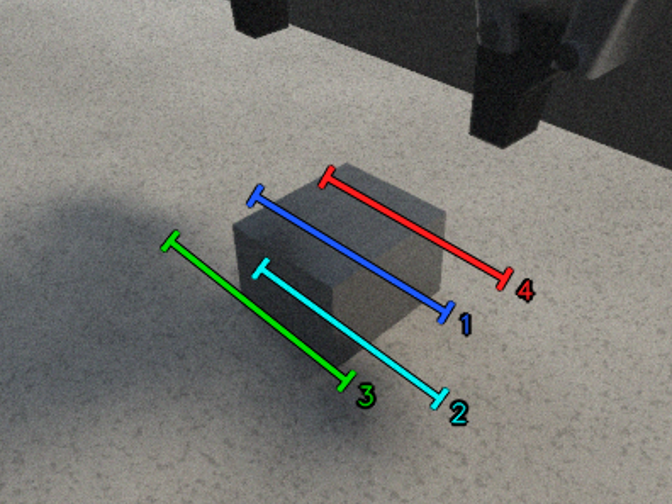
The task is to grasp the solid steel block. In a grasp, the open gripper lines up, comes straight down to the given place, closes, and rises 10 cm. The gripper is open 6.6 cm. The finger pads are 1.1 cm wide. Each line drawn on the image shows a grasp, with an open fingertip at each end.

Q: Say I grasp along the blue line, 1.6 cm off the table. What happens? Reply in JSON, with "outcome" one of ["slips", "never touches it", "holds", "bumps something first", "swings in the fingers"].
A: {"outcome": "holds"}
